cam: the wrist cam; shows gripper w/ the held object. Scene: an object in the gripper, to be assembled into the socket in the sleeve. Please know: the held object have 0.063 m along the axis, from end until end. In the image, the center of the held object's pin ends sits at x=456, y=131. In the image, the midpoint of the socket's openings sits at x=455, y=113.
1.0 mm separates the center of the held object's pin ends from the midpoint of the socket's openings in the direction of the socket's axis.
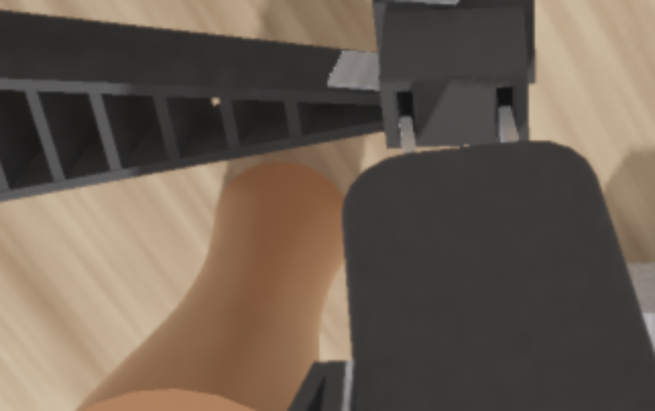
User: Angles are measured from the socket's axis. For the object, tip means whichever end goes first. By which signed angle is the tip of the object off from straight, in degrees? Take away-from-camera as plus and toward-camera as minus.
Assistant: +2°
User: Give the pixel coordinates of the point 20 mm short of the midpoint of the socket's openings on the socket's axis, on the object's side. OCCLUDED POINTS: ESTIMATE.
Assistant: x=455, y=210
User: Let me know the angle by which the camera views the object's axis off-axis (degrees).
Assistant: 34°
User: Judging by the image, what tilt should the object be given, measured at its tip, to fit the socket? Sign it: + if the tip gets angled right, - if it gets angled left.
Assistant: 6°
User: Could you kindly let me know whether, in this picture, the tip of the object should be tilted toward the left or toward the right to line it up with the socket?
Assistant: The tip should be tilted toward the right.
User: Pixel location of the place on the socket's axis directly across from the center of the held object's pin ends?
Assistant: x=455, y=117
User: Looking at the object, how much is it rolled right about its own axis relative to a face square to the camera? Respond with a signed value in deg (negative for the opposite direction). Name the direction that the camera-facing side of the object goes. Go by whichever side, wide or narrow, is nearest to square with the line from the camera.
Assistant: +6
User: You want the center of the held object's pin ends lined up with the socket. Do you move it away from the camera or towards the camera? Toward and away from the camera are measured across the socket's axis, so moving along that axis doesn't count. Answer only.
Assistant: Towards
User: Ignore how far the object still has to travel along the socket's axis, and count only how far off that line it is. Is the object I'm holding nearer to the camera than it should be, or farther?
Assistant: It's farther than it should be.
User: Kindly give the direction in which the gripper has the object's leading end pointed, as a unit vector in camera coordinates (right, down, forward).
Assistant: [-0.13, -0.65, 0.75]
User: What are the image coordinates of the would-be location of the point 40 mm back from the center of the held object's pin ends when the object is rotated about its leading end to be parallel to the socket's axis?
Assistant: x=455, y=348
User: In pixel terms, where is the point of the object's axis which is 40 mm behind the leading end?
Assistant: x=497, y=337
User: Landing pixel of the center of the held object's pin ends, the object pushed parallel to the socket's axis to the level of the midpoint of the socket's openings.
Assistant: x=456, y=126
